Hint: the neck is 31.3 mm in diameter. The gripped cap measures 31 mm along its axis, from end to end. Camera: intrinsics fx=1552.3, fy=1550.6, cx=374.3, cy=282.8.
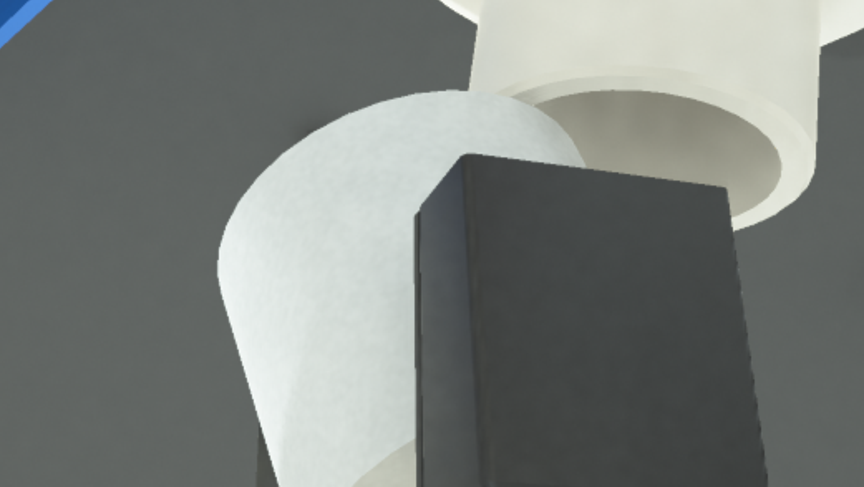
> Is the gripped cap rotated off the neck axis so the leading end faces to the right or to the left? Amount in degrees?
24.8 degrees left
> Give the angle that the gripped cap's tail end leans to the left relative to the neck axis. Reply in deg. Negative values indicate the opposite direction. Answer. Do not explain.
-24.8
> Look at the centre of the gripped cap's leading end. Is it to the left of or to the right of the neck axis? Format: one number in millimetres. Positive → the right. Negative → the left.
-19.7
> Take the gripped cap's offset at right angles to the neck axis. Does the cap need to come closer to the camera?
Yes.
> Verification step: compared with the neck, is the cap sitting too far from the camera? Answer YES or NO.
YES
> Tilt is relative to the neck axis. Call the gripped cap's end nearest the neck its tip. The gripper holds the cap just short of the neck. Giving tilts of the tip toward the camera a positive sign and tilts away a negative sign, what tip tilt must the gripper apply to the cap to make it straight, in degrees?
+17.2°
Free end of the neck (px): (634, 165)
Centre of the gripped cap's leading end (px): (404, 234)
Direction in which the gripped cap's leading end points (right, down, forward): [-0.28, -0.73, 0.63]
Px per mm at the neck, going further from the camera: 5.5
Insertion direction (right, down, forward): [0.15, -0.91, 0.40]
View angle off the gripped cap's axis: 50.0 degrees
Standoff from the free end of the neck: 8.5 mm
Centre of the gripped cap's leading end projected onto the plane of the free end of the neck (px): (417, 152)
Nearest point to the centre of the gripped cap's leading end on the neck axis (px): (626, 250)
